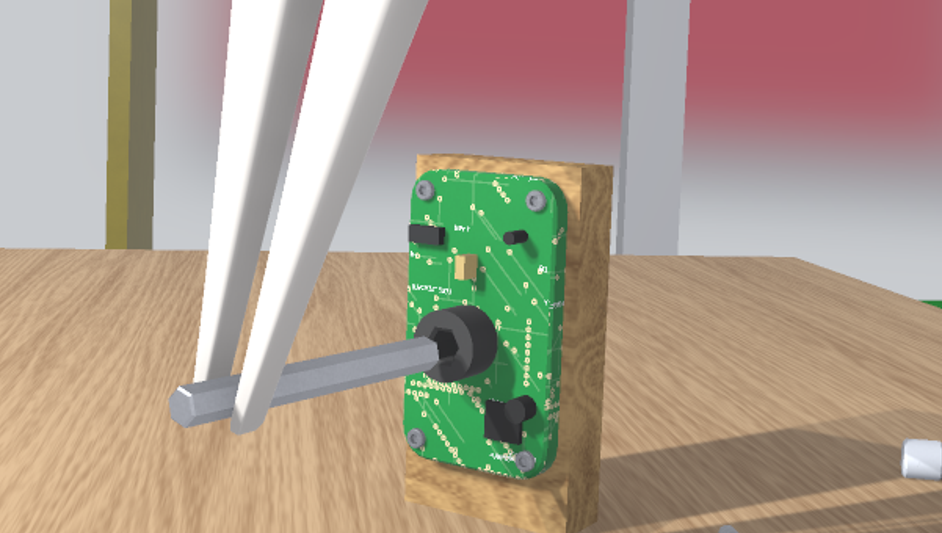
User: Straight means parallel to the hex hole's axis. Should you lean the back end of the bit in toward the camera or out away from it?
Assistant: toward
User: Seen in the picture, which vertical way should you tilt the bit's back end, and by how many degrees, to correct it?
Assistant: Down, 2°
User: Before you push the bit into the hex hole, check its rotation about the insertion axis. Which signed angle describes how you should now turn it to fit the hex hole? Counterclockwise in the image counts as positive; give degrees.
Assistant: +15°
